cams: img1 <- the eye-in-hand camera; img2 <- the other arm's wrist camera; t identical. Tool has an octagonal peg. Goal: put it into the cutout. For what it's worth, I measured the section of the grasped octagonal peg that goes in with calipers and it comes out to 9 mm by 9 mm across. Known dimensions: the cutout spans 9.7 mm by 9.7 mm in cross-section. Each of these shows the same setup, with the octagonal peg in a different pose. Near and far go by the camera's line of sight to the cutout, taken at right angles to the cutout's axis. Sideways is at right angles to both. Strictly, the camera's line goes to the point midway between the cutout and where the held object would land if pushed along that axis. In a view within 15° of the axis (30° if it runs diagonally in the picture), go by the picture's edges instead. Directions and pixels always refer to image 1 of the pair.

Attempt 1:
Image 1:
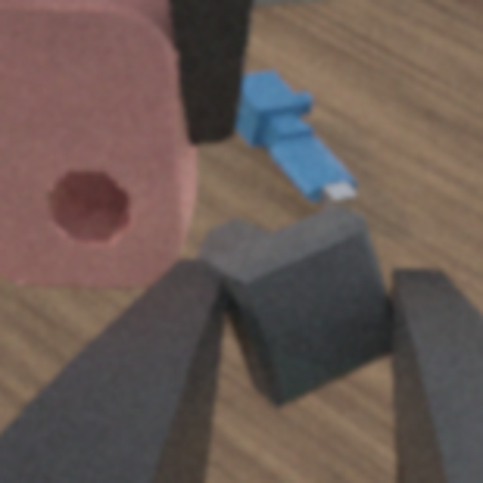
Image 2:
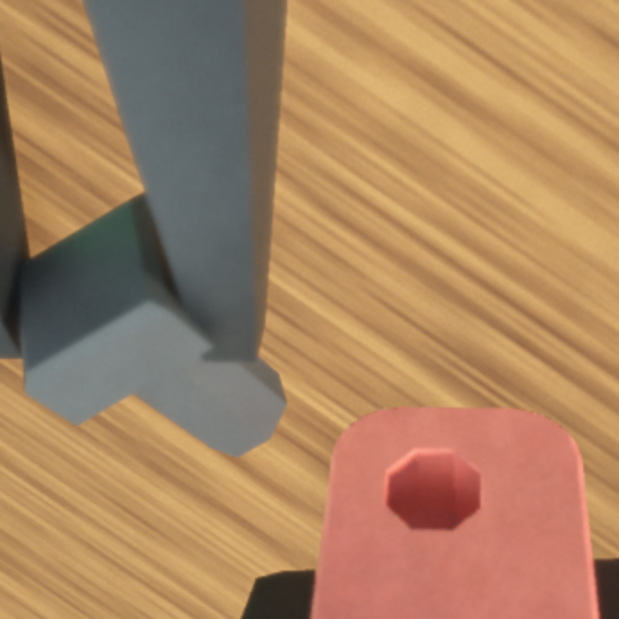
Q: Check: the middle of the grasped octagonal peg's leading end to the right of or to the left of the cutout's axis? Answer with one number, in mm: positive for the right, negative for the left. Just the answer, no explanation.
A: +17.9
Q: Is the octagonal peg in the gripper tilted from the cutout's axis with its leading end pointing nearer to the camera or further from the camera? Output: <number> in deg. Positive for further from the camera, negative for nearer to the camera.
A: +23
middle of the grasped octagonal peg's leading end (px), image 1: (235, 260)

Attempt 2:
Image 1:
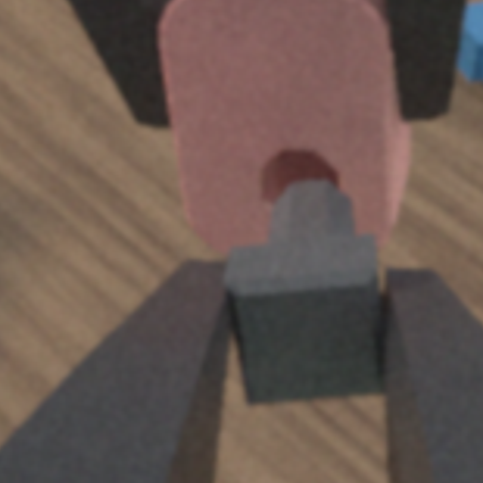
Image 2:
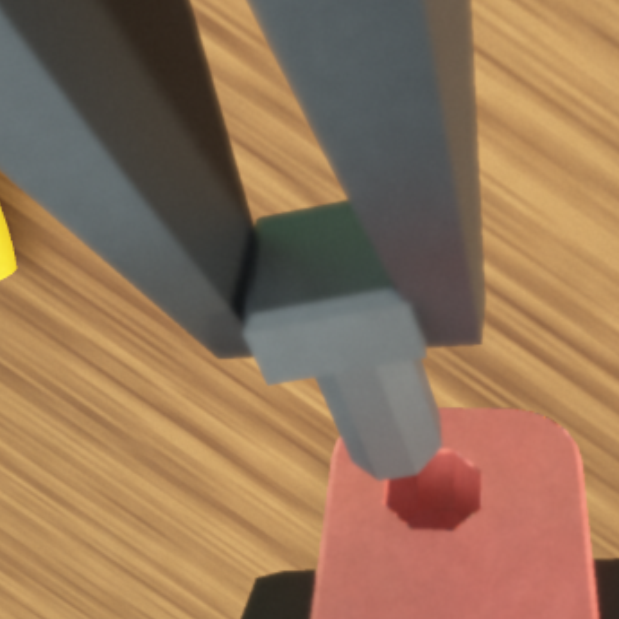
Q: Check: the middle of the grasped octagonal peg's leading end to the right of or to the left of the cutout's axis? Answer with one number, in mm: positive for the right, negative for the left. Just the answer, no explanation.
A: +2.8
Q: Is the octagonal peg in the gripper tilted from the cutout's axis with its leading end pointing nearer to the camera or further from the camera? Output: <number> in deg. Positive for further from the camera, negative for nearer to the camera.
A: +9
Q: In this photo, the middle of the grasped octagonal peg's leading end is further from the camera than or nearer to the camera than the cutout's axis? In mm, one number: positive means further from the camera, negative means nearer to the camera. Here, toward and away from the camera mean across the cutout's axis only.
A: -2.3
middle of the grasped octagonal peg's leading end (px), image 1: (313, 217)

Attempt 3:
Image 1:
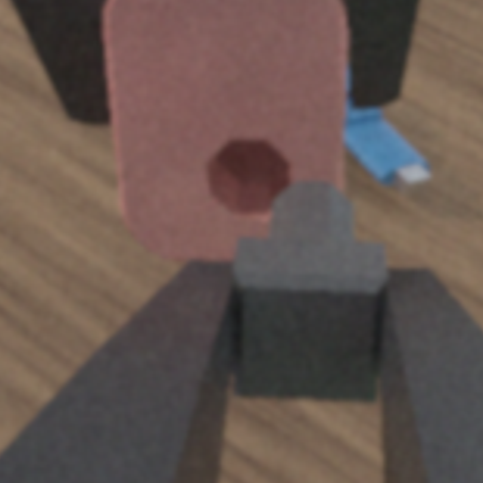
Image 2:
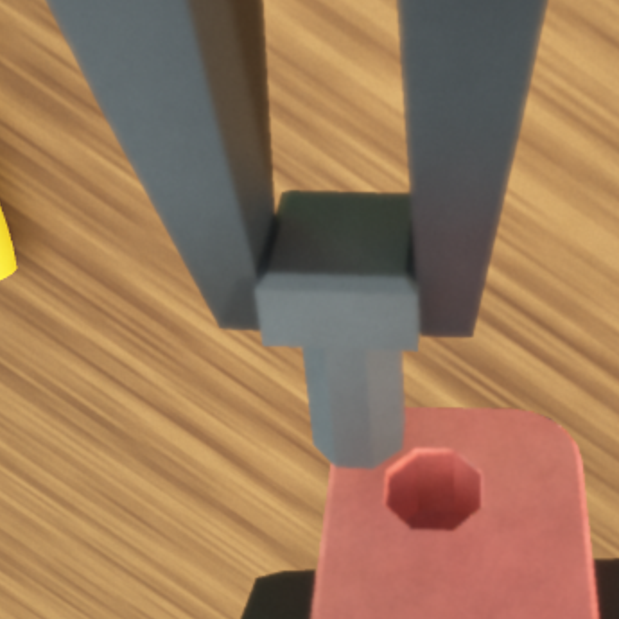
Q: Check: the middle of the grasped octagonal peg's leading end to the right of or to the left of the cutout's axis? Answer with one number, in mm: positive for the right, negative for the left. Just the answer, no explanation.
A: +7.7
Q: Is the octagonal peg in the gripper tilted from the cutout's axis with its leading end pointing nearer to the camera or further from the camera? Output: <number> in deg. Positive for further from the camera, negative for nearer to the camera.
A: 0
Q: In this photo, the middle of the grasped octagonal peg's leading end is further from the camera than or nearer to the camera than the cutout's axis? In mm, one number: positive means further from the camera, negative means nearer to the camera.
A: +1.1
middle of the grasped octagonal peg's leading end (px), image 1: (312, 217)

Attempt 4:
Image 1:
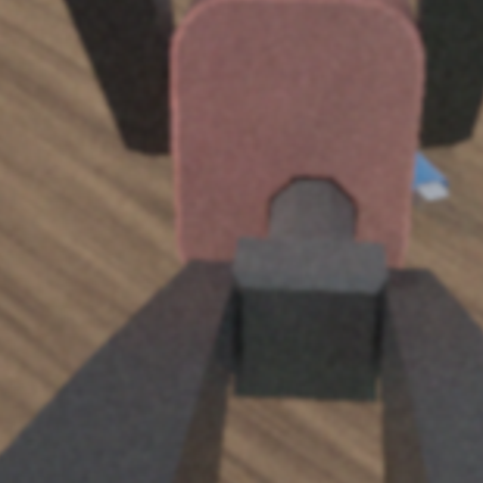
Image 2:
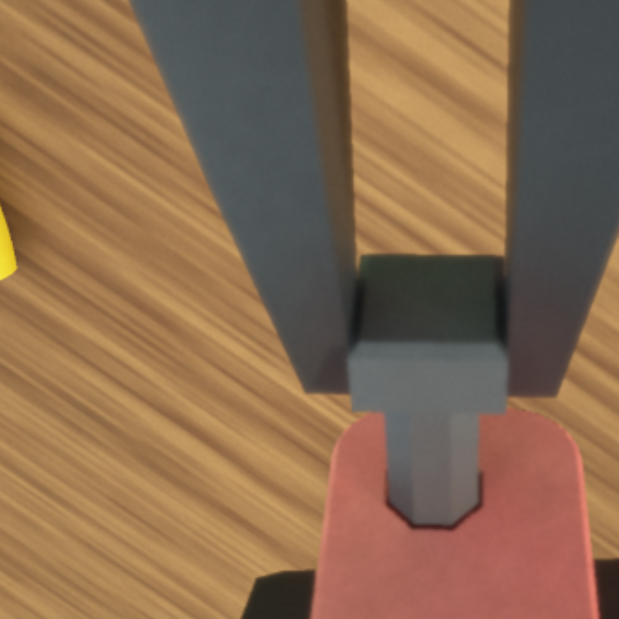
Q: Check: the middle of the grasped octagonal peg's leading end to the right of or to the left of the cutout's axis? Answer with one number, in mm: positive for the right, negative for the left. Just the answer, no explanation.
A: 0.0
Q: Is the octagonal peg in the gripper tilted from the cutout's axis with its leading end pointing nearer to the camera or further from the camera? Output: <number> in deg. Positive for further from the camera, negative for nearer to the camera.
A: 0
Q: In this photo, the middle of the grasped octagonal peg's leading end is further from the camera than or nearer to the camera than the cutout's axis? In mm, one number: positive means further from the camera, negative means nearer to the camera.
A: 0.0
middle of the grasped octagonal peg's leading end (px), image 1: (312, 217)

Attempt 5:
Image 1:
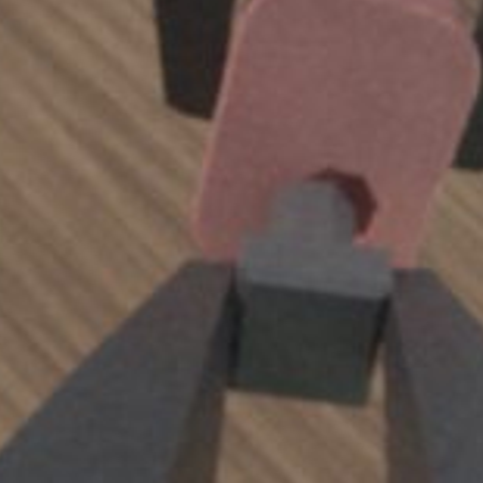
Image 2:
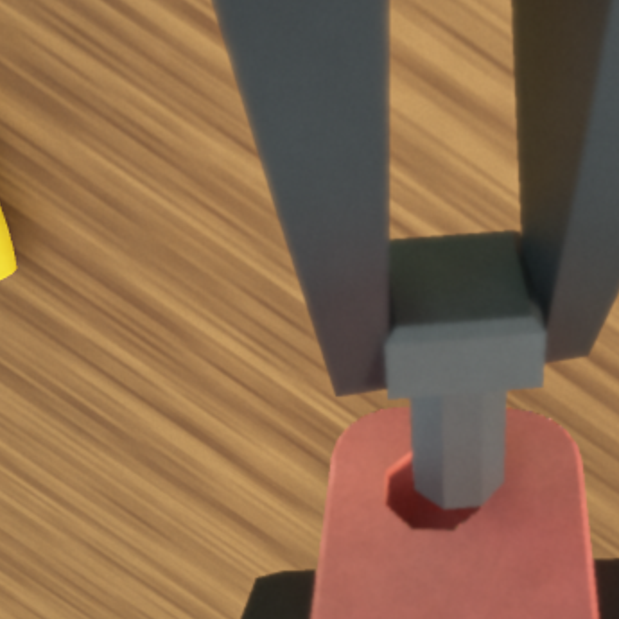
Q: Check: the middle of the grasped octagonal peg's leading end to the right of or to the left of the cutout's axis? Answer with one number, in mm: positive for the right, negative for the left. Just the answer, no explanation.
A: -2.4
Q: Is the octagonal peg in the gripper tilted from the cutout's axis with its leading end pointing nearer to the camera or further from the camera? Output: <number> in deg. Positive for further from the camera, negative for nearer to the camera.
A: 0
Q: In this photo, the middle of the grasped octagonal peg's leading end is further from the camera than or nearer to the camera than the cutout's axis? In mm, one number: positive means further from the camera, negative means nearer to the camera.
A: -0.1
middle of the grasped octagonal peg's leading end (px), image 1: (311, 217)

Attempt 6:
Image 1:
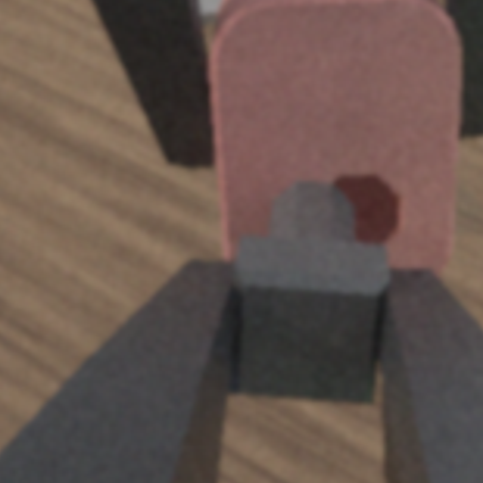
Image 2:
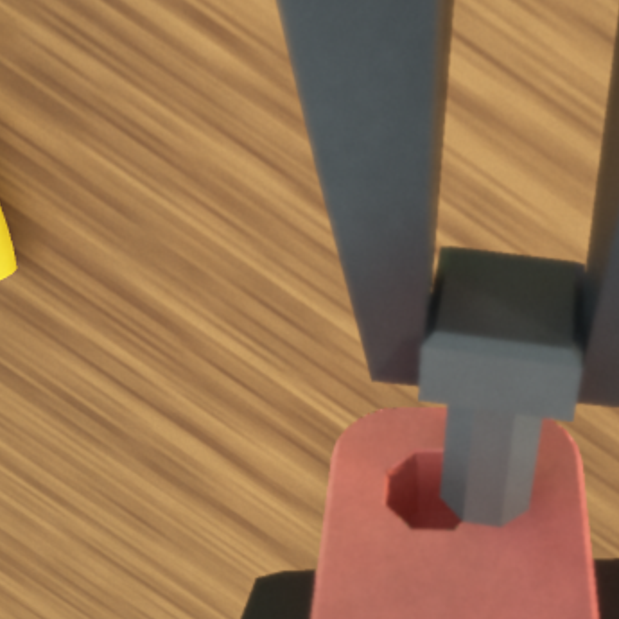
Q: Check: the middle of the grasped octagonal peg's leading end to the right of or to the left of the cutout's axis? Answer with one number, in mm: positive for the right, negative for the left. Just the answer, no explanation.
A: -5.2
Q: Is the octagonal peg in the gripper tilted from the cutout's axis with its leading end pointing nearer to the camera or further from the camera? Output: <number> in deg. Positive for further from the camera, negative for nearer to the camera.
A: 0
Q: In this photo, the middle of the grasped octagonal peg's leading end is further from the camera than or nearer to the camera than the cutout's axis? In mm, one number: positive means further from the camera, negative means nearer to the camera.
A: -0.9
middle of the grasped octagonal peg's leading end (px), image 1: (311, 217)
